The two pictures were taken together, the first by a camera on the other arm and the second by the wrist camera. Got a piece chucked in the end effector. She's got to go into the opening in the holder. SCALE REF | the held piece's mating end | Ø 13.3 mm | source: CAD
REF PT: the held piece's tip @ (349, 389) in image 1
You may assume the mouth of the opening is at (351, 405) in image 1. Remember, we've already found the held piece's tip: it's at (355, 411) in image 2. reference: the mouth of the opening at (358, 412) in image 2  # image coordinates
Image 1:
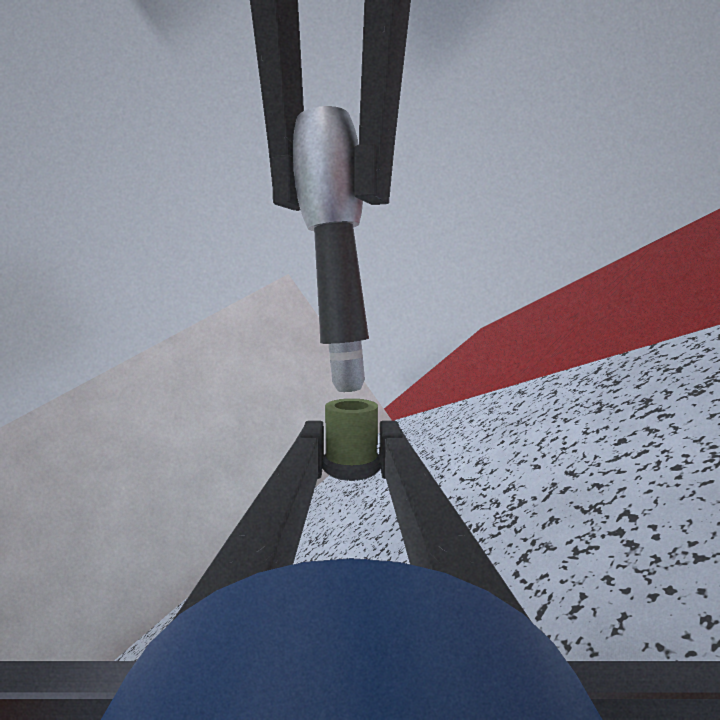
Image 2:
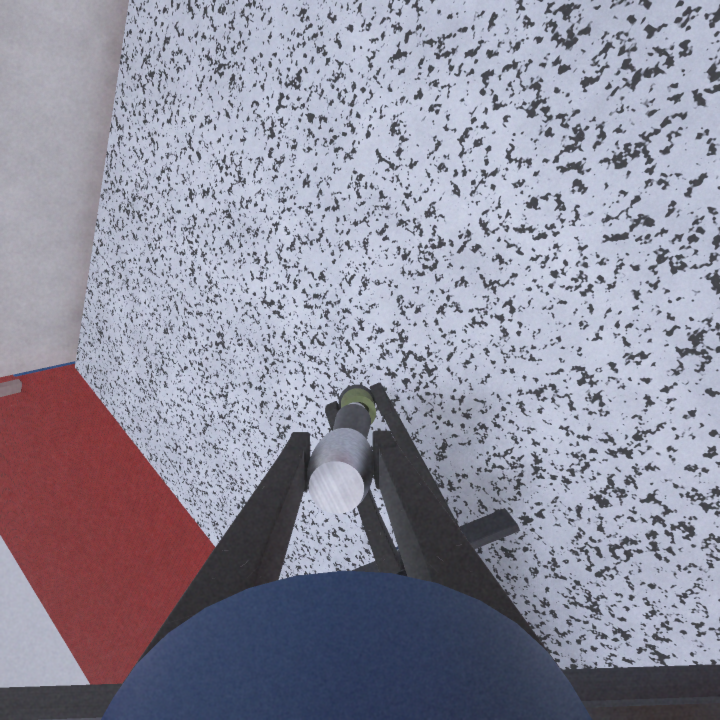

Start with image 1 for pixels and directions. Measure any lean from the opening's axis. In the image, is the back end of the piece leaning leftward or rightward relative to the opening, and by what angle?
Leftward, 5°
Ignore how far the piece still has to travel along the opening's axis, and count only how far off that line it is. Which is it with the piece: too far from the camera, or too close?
Too far from the camera, 3 mm.
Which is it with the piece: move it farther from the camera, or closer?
Move it closer to the camera, 3 mm.
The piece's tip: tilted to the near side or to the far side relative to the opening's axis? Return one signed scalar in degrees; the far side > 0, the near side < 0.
-2
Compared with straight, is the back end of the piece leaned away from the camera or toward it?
Away from the camera
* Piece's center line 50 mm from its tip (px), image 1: (337, 263)
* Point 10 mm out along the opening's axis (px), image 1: (351, 380)
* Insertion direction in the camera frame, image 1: [0.00, 0.98, 0.19]
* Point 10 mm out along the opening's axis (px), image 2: (359, 417)
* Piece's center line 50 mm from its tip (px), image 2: (348, 439)
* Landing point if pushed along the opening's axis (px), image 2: (355, 409)
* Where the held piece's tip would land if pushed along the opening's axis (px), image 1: (349, 403)
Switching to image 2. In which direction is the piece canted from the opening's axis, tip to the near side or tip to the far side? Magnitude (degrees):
Far side, 1 degree
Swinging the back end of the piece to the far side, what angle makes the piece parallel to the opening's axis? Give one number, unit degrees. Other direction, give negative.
1
